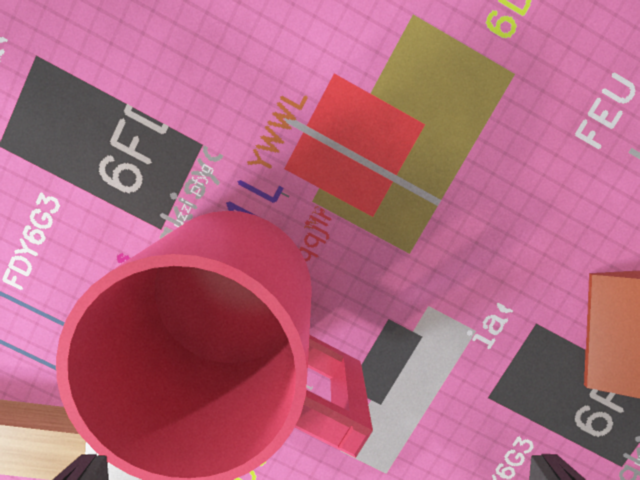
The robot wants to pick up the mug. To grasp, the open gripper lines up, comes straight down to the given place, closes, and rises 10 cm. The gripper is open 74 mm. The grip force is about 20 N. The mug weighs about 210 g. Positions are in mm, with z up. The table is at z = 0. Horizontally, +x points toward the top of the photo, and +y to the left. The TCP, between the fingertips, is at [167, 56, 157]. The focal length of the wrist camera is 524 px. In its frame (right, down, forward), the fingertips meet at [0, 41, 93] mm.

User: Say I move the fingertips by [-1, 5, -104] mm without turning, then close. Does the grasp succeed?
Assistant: Yes.

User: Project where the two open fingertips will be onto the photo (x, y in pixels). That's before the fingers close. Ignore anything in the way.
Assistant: [205, 298] and [404, 298]

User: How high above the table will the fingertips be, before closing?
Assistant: 53 mm
